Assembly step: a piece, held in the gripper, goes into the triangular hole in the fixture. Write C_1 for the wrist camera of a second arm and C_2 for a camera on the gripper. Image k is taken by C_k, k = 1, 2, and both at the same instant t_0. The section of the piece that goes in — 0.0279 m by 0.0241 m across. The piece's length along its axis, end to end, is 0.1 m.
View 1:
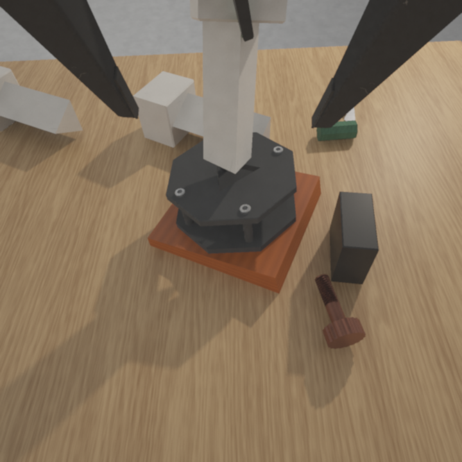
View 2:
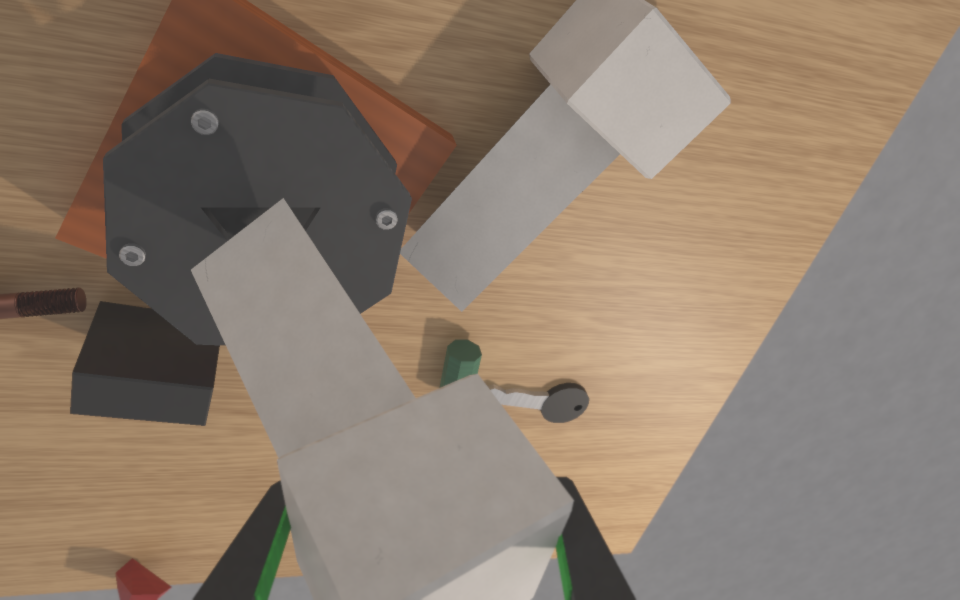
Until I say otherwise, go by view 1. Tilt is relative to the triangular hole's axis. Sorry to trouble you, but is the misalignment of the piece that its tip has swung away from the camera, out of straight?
No
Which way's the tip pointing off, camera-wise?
Toward the camera.
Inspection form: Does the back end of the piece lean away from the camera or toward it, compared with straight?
The back end leans 19° away from the camera.
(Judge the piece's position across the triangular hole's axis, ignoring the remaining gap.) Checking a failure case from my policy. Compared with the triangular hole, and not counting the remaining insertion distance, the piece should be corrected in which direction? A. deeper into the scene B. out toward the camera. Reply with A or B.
A
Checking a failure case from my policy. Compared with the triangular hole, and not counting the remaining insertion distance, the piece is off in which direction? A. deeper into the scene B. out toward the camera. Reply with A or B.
B
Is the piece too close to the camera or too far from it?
Too close
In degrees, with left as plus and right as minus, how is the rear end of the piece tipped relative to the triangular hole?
-10°
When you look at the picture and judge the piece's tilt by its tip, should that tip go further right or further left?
The tip should go further right.
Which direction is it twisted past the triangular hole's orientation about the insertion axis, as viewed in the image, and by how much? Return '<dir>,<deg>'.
counterclockwise,36
